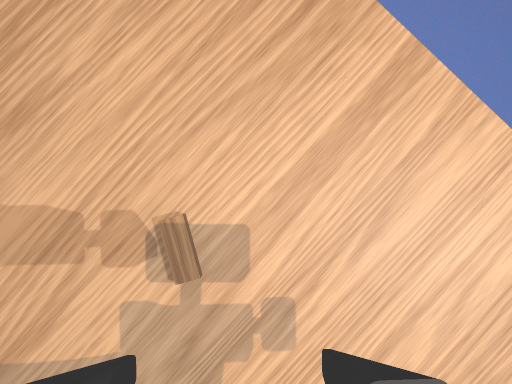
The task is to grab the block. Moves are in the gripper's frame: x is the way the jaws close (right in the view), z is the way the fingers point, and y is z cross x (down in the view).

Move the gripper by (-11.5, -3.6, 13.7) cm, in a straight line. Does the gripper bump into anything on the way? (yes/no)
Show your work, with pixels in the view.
Path of the gripper's tip: (229, 365) to (106, 241)
Height above the table: 16.1 cm to 2.5 cm
Nothing is in the way.
Answer: no

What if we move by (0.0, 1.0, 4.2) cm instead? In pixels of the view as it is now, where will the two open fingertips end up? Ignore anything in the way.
(163, 344) and (305, 340)
